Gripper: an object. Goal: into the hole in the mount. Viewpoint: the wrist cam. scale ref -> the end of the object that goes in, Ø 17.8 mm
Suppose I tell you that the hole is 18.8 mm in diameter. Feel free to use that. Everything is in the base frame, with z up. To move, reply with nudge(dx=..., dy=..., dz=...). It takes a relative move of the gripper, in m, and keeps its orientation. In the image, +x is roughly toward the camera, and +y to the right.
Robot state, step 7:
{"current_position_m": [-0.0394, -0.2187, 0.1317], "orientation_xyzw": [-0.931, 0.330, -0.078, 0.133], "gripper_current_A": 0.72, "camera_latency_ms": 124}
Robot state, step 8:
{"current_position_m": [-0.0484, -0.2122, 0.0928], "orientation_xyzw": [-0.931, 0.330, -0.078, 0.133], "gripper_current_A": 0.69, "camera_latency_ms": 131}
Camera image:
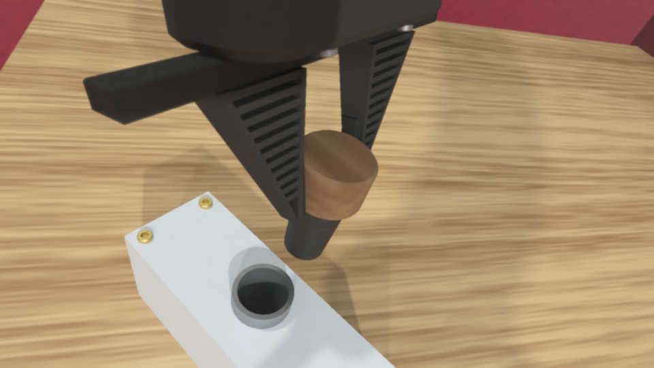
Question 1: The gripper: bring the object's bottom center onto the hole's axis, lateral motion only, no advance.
nudge(dx=0.0140, dy=-0.0122, dz=0.0000)
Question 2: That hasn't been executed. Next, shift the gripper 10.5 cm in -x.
nudge(dx=-0.1050, dy=0.0000, dz=0.0000)
